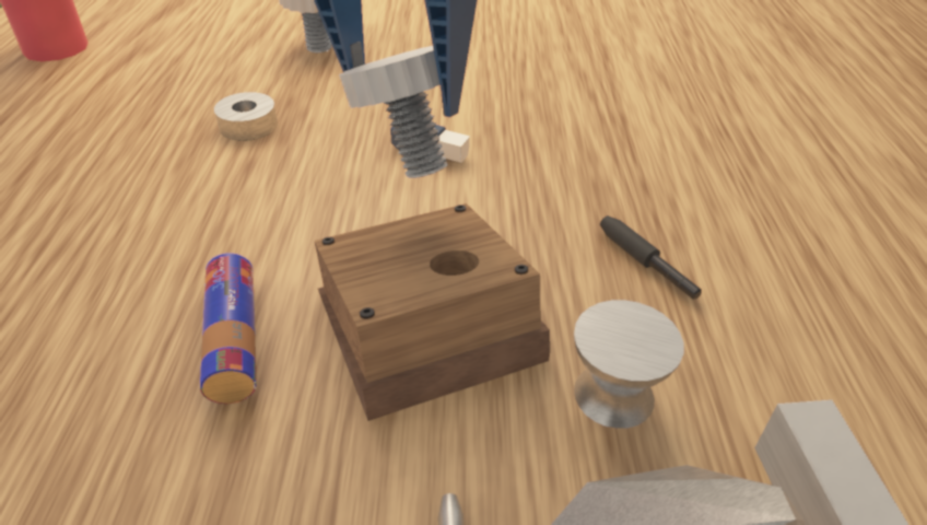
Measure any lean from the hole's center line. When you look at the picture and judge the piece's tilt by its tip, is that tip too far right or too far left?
The tip is too far right.
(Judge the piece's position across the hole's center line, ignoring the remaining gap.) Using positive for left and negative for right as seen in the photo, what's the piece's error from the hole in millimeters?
+7.9 mm
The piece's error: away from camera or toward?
Away from the camera.
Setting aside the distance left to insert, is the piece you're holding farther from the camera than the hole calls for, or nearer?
Farther
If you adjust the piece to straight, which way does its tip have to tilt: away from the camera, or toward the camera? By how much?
Away from the camera, 9 degrees
